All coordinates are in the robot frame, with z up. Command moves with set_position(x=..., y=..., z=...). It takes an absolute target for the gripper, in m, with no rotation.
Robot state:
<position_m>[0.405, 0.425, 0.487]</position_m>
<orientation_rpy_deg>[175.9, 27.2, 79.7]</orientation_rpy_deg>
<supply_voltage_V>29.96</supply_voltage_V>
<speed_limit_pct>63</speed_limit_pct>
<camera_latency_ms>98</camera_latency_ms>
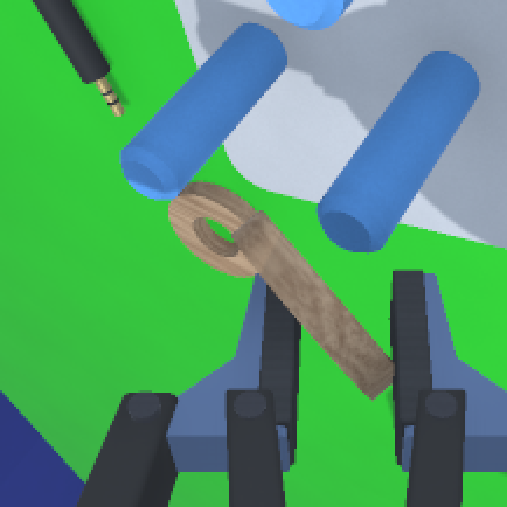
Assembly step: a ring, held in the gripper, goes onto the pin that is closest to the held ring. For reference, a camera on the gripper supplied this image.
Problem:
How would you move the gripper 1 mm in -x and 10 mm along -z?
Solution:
set_position(x=0.404, y=0.425, z=0.477)

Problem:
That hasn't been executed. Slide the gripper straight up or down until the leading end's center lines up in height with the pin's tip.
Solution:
set_position(x=0.405, y=0.425, z=0.476)
